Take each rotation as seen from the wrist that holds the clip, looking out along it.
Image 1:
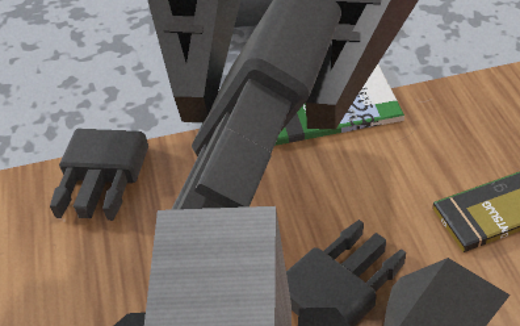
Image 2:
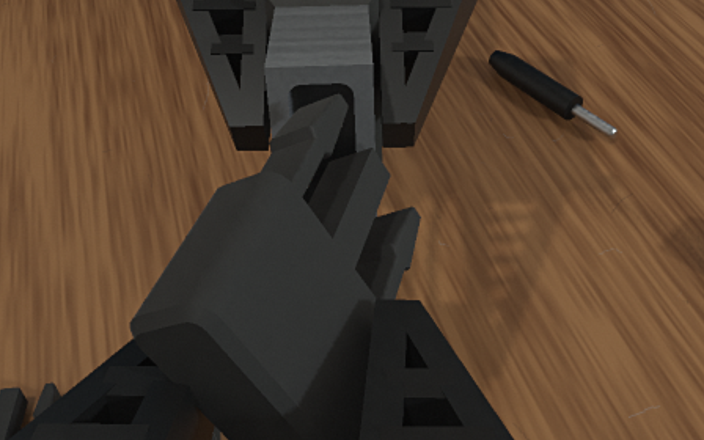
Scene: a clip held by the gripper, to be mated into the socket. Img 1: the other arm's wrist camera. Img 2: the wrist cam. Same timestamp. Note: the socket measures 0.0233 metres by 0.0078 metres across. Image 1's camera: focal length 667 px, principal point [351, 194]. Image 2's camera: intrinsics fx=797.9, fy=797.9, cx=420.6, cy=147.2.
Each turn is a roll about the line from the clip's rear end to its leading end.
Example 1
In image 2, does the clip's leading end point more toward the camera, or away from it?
Away

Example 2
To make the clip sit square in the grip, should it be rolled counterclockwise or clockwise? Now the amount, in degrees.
29° clockwise
